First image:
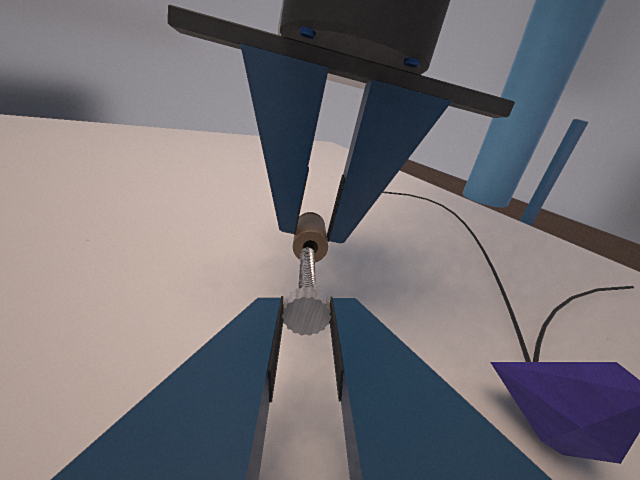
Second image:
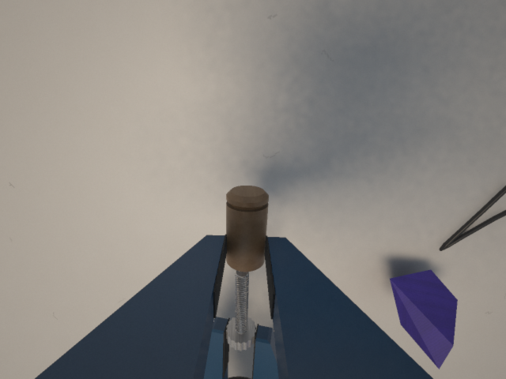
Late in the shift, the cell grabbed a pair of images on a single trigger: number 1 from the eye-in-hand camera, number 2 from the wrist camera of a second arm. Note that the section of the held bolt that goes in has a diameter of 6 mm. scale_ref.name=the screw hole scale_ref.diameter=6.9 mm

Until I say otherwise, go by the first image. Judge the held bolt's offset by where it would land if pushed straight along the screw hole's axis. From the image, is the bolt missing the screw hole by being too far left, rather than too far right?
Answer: Yes
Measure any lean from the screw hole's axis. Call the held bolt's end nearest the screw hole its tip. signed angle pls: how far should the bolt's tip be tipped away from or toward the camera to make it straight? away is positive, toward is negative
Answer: +3°
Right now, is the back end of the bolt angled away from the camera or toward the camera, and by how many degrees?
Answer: Away from the camera, 3 degrees
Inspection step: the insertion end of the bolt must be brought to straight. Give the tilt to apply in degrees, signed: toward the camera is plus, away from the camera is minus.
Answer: -3°
